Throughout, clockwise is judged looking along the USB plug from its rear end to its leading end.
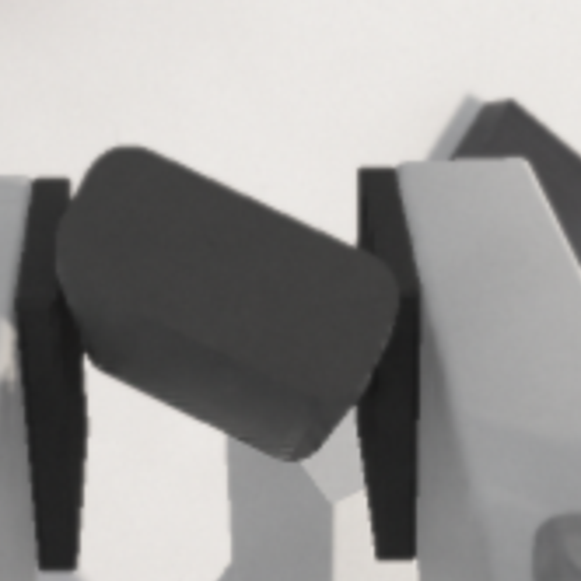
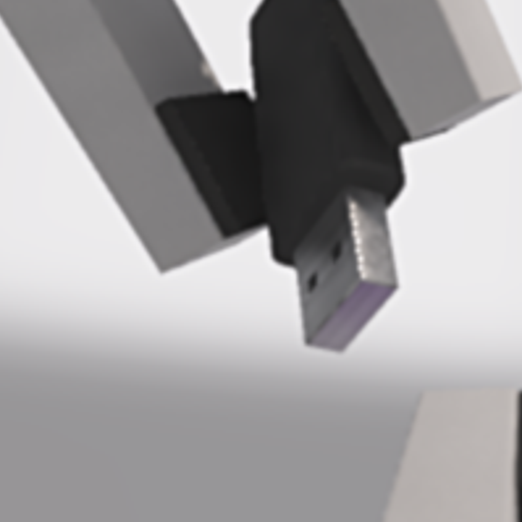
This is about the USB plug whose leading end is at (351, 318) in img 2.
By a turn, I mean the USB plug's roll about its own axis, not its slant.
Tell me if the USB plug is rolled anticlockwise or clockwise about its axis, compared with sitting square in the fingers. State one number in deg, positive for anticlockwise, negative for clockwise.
-28

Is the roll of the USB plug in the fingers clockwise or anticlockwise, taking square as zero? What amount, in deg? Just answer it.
clockwise, 28 deg
